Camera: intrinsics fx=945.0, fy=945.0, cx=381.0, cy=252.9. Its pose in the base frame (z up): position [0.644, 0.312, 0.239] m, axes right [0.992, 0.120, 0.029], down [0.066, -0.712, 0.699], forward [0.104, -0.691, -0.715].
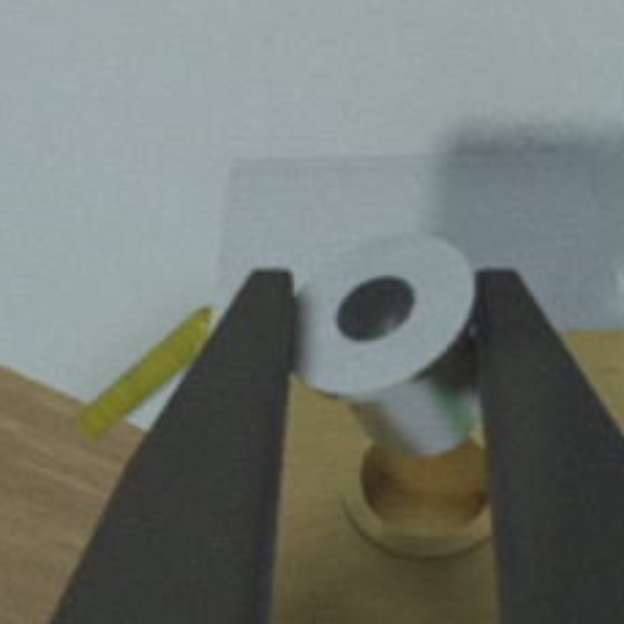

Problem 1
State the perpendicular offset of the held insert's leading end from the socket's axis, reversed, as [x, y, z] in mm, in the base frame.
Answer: [0.5, 0.1, -0.8]

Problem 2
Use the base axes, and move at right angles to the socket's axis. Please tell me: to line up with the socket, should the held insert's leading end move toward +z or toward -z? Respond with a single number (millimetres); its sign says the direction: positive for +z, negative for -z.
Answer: -1

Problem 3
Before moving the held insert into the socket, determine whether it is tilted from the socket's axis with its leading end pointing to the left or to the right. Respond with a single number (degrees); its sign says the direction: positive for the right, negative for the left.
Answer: 20

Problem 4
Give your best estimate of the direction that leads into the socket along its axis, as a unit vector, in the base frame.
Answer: [0.13, -0.99, 0.00]

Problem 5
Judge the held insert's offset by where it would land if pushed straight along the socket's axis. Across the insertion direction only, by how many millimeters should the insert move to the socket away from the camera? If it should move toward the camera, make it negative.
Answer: +1 mm

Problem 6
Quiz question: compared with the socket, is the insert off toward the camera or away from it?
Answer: Toward it

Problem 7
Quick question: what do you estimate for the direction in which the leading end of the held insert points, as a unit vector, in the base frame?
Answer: [0.47, -0.88, 0.02]

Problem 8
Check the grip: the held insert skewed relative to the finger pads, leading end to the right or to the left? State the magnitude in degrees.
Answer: Right, 21 deg

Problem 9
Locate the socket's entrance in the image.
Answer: (426, 476)

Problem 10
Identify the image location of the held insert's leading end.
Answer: (426, 397)

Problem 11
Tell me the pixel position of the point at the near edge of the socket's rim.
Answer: (424, 536)

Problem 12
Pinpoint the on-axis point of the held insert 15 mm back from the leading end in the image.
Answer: (392, 339)

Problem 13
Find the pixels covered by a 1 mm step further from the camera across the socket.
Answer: 4.9

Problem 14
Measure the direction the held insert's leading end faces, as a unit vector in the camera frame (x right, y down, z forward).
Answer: [0.36, 0.67, 0.65]

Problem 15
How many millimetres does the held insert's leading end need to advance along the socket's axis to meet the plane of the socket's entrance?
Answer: 24 mm

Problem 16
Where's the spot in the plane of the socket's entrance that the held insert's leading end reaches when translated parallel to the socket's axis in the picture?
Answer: (423, 480)
